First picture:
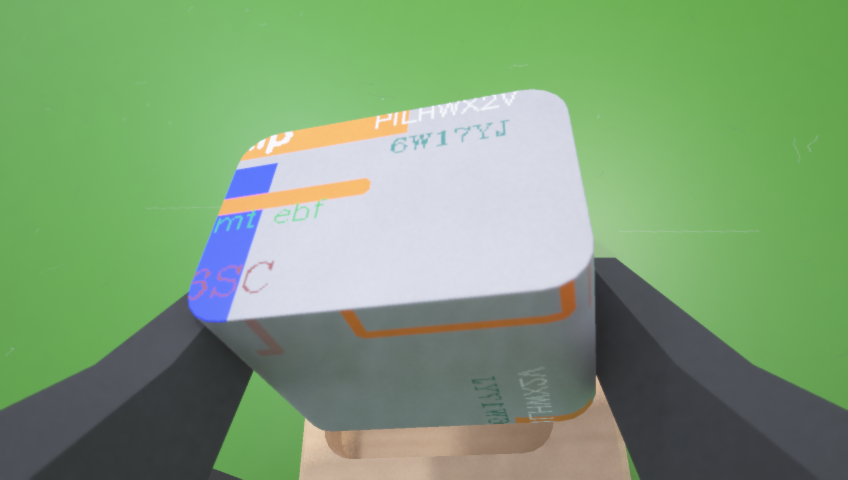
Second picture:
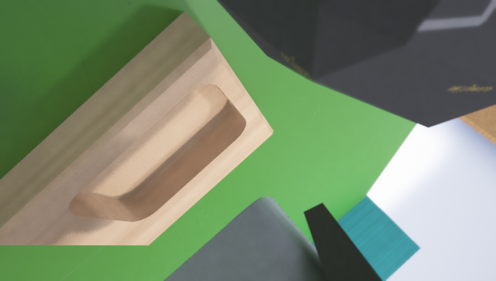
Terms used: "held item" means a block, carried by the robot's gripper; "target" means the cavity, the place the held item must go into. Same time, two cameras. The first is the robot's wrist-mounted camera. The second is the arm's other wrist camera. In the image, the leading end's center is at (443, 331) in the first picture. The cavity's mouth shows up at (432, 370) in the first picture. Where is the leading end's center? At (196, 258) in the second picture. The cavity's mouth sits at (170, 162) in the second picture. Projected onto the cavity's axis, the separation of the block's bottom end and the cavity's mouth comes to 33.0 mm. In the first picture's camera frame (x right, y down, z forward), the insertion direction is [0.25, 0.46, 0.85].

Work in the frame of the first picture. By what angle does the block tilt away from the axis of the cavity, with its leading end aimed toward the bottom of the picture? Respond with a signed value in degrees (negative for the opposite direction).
12
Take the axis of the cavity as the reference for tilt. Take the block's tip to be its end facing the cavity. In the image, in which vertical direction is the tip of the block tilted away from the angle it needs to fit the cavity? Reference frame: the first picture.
Down
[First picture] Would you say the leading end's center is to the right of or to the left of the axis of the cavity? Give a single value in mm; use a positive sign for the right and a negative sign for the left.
10.6
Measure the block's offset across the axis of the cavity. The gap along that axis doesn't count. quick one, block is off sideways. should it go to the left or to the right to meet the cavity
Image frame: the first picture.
to the left
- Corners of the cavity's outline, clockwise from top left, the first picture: (334, 306), (538, 285), (557, 452), (321, 460)
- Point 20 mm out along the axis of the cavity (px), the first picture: (413, 350)
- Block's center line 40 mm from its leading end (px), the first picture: (389, 208)
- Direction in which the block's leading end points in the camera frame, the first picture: [0.25, 0.63, 0.74]
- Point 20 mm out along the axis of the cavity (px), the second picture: (199, 205)
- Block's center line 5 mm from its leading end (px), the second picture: (205, 272)
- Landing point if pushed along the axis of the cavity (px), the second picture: (147, 181)
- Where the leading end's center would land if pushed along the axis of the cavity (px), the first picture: (471, 369)
